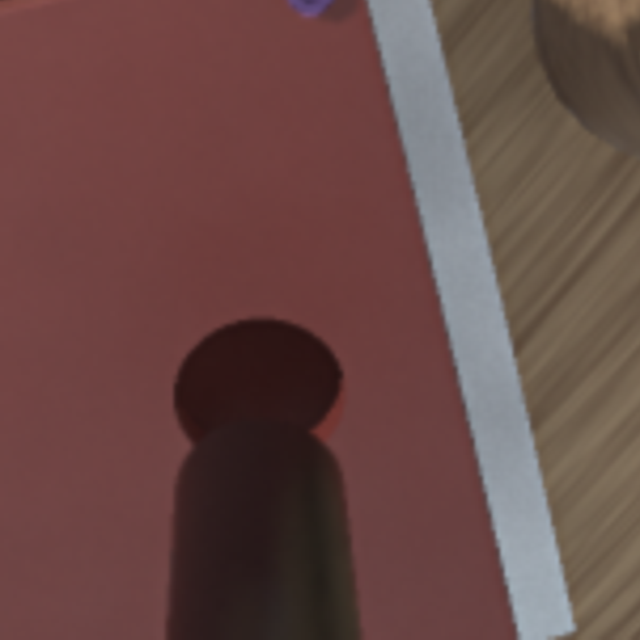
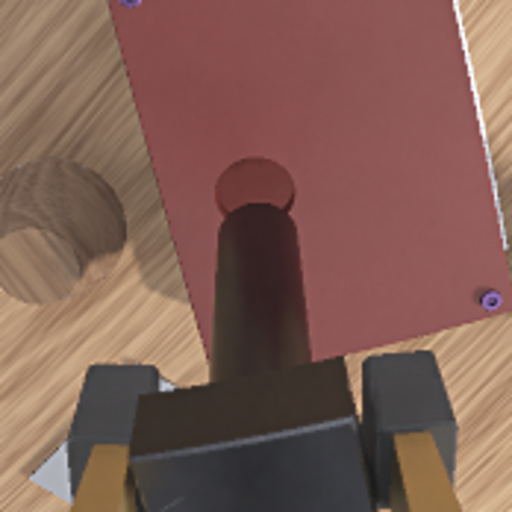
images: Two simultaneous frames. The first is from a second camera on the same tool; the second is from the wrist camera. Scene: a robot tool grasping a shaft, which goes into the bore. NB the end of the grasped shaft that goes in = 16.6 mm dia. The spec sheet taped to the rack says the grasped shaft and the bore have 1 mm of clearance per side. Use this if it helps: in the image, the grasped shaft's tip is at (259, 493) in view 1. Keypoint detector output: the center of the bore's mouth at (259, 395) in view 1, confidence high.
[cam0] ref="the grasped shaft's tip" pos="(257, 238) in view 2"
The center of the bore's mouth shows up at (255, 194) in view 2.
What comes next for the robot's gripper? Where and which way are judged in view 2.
It's lined up and straight, so slide it straight in.
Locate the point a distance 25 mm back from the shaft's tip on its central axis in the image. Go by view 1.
(262, 607)
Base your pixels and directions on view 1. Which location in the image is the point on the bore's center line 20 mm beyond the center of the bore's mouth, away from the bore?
(262, 468)
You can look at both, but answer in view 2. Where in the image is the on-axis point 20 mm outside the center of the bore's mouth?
(255, 228)
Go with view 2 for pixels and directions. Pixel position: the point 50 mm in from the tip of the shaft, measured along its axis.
(260, 358)
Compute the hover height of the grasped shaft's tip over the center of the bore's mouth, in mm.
25.6 mm
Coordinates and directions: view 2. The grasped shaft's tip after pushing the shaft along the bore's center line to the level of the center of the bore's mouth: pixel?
(256, 193)
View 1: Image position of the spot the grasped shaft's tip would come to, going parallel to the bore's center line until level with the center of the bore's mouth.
(256, 397)
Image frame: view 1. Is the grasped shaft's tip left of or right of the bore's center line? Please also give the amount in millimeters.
Left, 0.4 mm
